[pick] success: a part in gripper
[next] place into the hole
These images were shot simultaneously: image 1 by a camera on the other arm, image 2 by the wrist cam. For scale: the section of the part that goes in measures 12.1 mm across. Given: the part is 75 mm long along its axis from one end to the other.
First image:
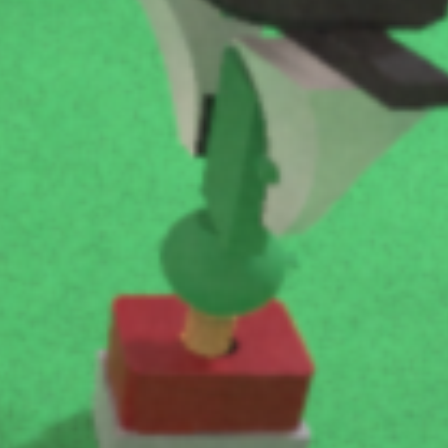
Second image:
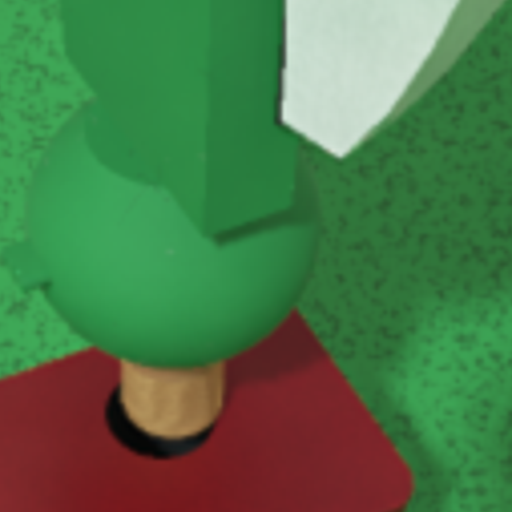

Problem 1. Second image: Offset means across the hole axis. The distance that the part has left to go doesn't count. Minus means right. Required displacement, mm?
1.4 mm
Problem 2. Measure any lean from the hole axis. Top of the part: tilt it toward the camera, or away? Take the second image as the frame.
Toward
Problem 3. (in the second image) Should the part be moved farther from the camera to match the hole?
No
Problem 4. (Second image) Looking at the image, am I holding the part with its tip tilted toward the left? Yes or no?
No
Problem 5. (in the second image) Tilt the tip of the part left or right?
Left
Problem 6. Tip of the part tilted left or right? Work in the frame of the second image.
Right
